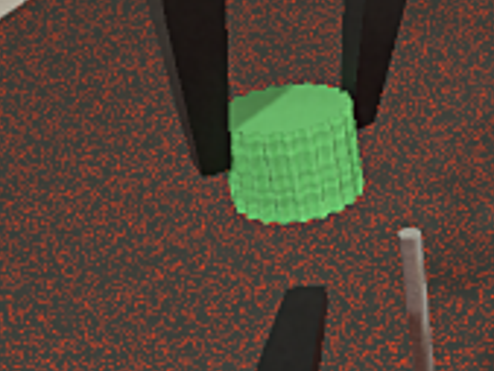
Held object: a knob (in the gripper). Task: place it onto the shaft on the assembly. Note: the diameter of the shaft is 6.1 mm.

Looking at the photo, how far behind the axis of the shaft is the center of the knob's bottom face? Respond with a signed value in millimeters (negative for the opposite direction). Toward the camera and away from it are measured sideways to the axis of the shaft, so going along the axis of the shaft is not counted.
-13.8
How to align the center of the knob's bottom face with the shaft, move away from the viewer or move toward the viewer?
Away
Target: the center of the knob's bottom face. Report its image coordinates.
[299, 192]
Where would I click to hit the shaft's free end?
[409, 233]
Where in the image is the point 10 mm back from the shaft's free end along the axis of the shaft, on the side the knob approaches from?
[406, 199]
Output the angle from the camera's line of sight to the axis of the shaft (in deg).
61°
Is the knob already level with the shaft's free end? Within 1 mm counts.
No
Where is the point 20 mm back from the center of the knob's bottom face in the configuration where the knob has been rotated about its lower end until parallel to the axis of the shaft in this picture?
[285, 112]
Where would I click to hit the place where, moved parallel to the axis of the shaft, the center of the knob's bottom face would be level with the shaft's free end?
[313, 272]
